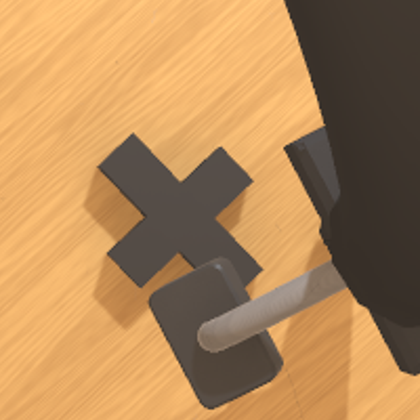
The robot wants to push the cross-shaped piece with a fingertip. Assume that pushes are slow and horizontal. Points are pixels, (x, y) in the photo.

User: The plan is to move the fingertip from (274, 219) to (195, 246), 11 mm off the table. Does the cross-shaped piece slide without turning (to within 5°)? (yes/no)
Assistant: no
